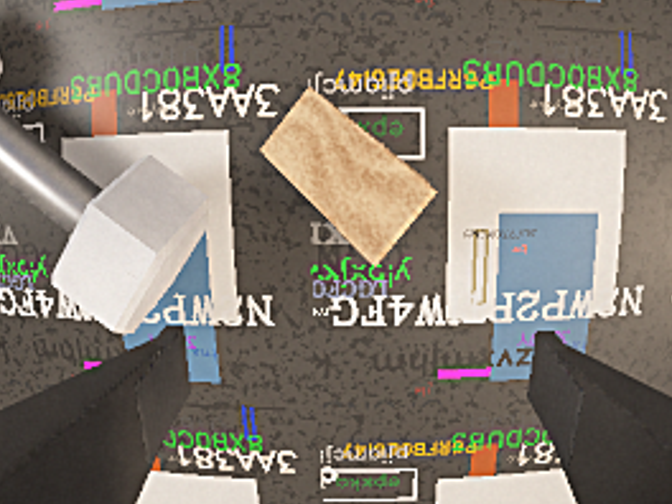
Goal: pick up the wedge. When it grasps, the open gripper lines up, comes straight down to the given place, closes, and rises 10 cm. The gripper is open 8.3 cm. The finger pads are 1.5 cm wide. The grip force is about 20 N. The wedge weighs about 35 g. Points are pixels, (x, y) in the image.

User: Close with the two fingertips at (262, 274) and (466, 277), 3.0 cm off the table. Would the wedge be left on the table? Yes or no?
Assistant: Yes
